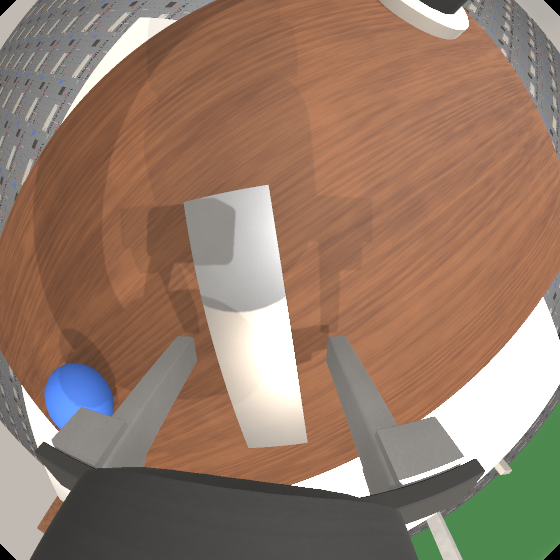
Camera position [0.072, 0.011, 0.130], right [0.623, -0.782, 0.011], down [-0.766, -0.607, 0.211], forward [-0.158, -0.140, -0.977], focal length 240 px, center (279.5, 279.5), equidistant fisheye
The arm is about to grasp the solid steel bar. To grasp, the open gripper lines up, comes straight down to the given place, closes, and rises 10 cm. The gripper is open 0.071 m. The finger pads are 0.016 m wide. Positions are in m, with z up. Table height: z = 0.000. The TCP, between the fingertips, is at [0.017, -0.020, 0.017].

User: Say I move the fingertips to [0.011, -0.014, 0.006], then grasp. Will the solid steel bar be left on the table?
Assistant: No.

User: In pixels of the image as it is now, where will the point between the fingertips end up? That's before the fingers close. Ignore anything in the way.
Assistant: [245, 342]

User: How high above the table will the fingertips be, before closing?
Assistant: 0.006 m
